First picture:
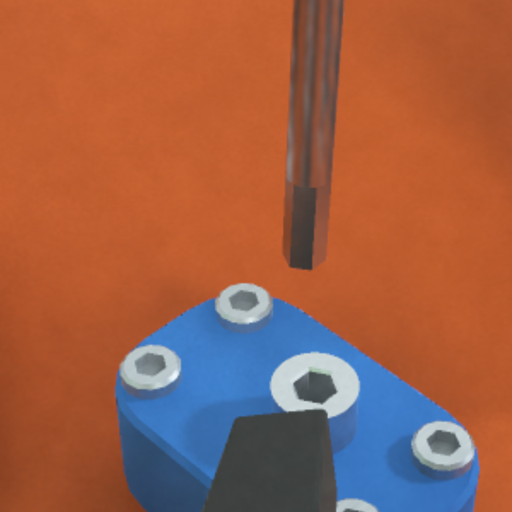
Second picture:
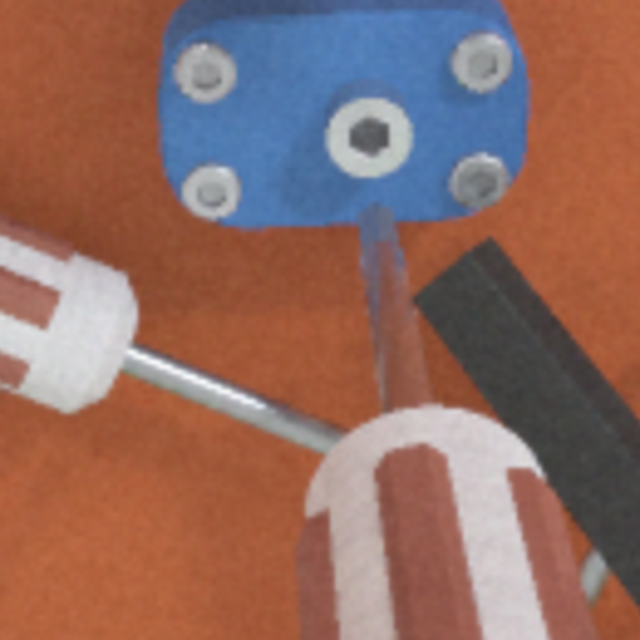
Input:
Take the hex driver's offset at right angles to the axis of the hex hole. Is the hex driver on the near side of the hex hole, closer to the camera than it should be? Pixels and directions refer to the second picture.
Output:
No
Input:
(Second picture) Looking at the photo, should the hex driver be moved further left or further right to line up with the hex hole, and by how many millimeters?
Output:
Further right, 0.8 mm
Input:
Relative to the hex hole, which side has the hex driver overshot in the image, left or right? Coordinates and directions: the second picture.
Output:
Left
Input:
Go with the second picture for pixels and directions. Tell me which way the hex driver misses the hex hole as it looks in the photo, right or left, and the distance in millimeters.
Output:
Left, 0.8 millimeters
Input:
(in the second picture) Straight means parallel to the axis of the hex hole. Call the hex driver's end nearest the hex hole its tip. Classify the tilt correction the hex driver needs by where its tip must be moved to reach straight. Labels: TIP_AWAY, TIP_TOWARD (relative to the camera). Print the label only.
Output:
TIP_TOWARD
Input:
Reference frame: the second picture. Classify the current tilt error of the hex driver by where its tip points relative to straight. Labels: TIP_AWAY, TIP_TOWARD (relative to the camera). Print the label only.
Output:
TIP_AWAY
